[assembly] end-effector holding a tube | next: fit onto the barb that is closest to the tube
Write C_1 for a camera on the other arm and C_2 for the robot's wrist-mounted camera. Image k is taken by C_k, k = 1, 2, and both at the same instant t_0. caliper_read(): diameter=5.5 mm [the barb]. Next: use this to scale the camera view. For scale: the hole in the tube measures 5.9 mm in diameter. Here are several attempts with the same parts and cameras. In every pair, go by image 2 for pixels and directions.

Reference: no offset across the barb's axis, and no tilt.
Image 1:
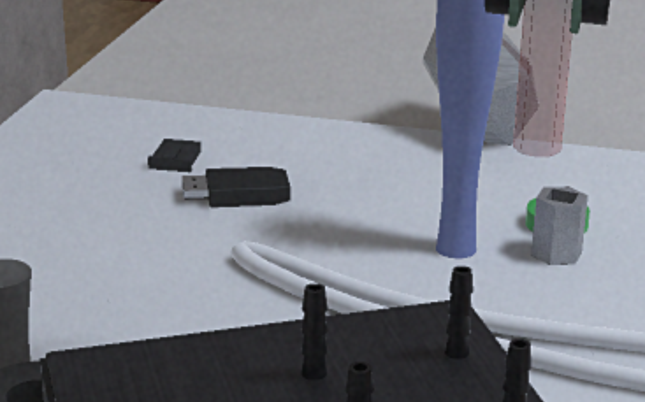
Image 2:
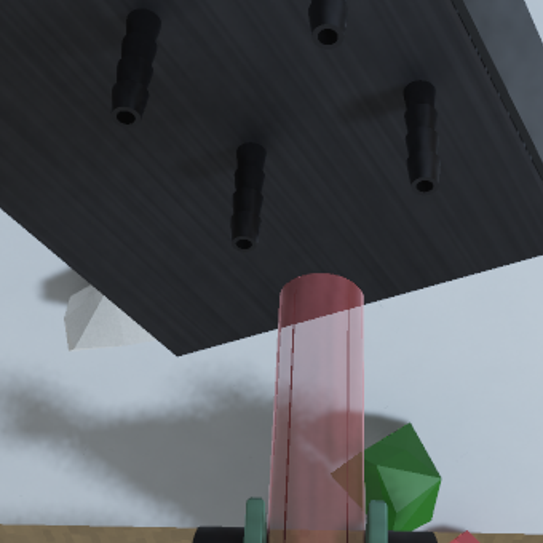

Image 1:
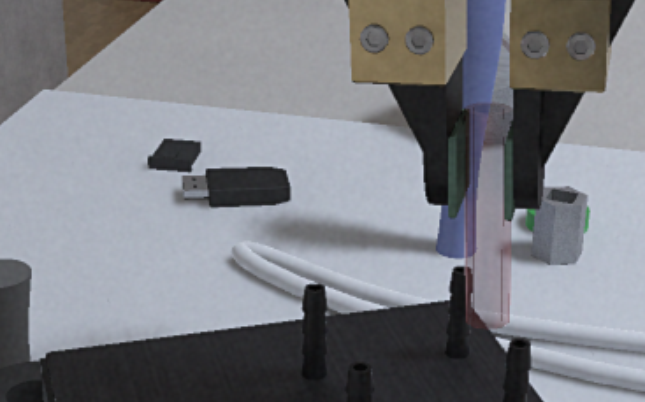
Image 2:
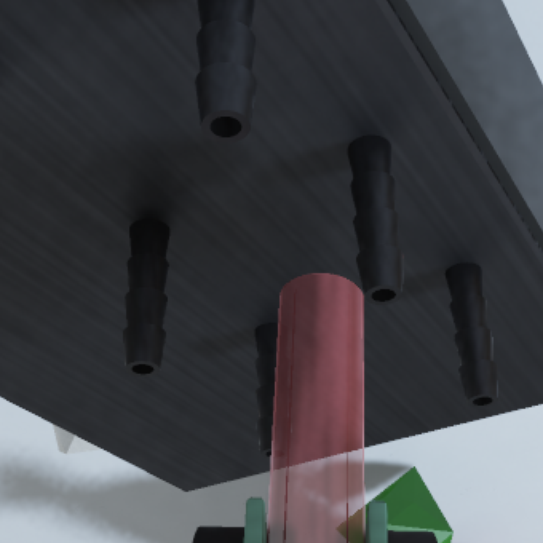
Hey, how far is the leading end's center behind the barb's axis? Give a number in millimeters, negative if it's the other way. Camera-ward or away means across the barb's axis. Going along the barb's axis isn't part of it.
-4.6

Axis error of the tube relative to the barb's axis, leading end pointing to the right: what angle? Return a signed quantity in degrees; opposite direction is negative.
4

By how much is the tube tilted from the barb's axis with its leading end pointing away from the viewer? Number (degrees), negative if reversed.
4

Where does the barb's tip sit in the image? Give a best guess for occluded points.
x=383, y=295

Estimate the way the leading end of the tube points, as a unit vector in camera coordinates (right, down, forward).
[0.02, -0.81, 0.59]

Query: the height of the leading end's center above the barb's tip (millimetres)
2.3 mm
